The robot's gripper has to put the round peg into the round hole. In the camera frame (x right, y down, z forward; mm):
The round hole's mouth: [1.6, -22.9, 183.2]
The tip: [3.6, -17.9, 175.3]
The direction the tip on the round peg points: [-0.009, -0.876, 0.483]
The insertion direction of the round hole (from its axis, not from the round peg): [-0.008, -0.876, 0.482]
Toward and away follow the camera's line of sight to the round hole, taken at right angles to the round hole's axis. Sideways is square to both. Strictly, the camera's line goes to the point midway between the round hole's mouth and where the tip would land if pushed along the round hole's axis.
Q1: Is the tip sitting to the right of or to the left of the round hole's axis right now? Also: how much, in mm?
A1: Right, 2.1 mm

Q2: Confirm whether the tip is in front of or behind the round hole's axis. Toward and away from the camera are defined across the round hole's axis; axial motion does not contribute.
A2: In front

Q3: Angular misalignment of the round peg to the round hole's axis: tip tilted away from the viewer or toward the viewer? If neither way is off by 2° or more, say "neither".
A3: neither
